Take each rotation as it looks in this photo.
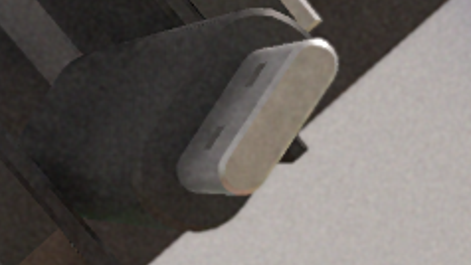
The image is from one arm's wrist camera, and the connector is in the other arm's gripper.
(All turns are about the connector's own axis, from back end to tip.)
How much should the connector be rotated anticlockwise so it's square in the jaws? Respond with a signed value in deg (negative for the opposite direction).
-16

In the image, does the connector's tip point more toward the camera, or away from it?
Toward

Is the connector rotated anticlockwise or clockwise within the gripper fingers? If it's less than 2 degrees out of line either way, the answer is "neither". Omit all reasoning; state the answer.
Anticlockwise
